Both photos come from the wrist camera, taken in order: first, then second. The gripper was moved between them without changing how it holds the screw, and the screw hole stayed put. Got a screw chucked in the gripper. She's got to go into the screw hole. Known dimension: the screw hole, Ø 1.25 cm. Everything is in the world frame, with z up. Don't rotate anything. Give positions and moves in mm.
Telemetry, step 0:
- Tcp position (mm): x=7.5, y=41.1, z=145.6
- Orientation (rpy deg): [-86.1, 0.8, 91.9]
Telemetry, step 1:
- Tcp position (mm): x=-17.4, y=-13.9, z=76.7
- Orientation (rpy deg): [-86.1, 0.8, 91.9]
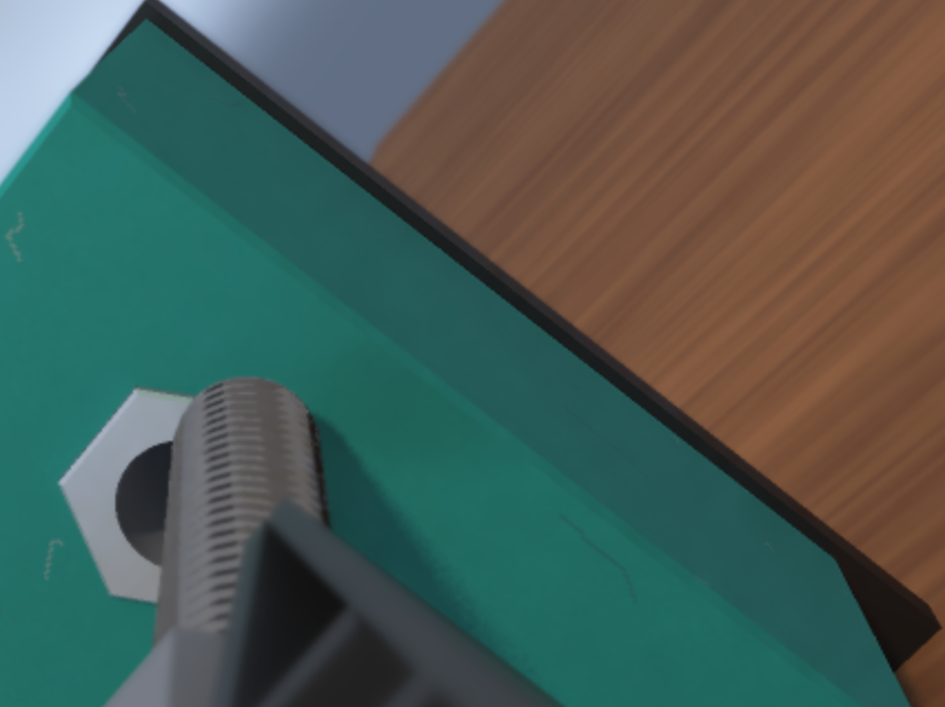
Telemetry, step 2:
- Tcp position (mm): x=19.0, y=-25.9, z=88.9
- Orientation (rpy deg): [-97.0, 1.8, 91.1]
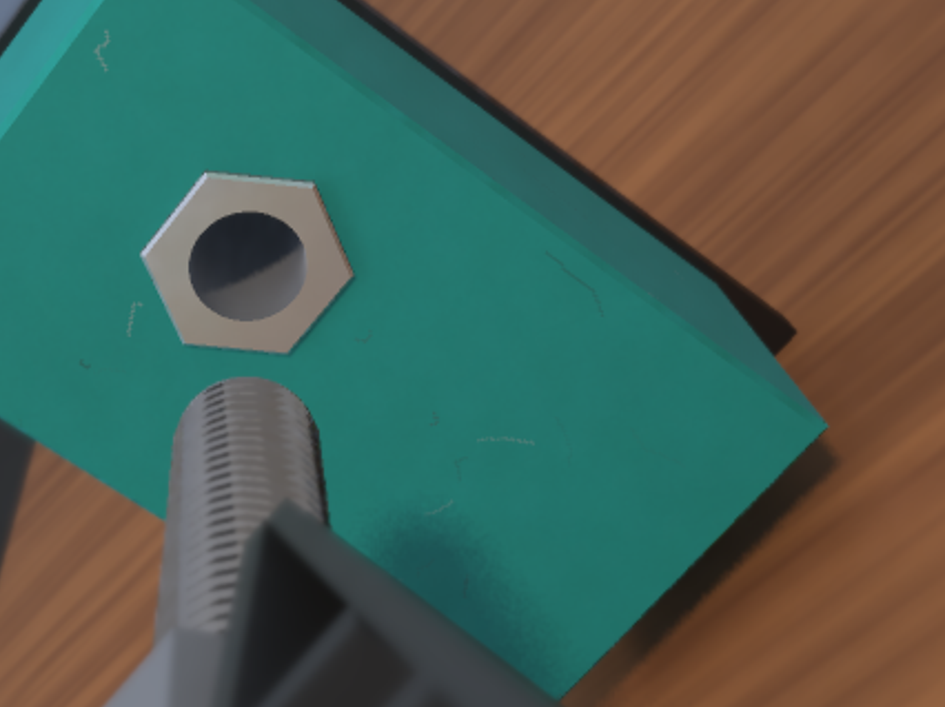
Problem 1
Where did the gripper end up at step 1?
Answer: x=-17.4, y=-13.9, z=76.7

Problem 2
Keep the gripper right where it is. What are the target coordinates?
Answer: x=19.0, y=-25.9, z=88.9
